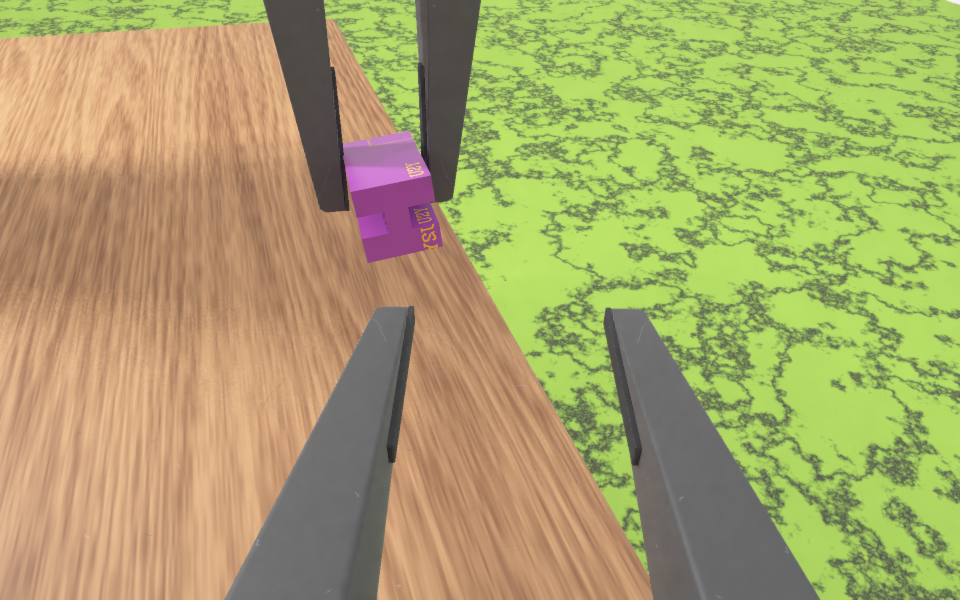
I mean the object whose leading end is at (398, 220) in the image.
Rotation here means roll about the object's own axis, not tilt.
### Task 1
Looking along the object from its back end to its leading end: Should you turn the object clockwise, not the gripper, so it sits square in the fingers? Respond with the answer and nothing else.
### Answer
No

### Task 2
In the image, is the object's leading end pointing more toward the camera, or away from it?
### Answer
Toward
